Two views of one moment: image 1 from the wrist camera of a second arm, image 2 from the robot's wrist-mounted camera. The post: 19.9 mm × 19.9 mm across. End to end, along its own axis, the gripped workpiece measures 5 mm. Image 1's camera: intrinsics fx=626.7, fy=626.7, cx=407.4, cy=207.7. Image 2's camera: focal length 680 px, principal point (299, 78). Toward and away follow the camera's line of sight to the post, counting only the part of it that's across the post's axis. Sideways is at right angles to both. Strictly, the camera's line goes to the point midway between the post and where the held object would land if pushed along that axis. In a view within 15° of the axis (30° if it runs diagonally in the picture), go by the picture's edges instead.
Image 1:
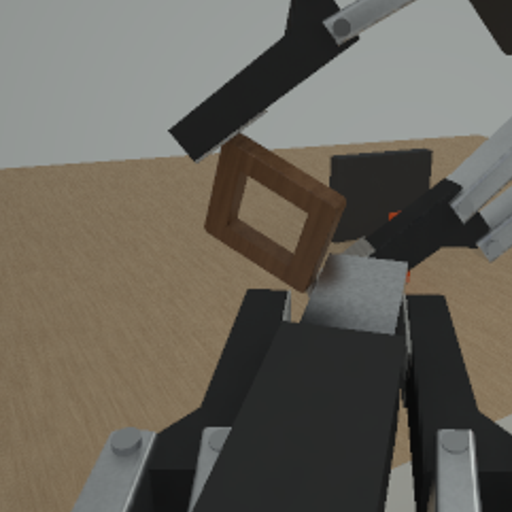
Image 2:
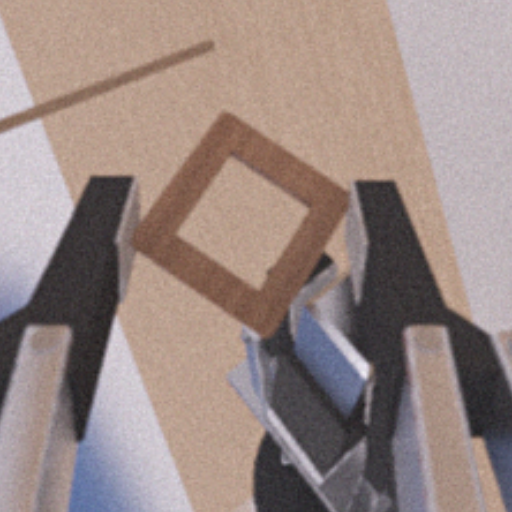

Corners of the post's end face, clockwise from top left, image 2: (314, 303), (369, 258), (423, 315), (367, 365)
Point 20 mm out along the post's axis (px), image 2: (385, 270)
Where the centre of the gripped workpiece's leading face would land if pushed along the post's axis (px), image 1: (255, 235)

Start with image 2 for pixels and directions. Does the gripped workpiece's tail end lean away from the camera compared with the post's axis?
No

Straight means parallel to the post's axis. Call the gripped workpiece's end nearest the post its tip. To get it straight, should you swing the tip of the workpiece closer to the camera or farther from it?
closer
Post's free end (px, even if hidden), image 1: (367, 287)

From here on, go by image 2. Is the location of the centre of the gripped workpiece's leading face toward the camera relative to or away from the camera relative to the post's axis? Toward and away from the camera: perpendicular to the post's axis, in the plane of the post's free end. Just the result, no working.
Away
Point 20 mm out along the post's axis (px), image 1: (378, 250)
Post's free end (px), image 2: (368, 309)

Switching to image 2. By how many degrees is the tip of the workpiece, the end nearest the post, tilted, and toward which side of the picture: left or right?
8° to the left
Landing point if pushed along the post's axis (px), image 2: (242, 240)

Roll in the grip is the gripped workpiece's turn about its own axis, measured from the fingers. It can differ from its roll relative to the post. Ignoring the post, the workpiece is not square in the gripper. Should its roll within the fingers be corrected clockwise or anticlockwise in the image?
Anticlockwise
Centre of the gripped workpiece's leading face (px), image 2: (243, 222)

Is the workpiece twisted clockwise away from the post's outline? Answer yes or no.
No
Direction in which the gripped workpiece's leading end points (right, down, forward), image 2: [-0.16, 0.35, 0.92]
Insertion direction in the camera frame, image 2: [-0.08, 0.64, 0.77]
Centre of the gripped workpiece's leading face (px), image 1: (265, 220)
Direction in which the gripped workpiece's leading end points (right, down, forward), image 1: [-0.40, 0.49, -0.77]
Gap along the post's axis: 0.9 cm

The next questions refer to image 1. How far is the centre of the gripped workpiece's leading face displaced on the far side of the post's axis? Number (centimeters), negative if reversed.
0.0
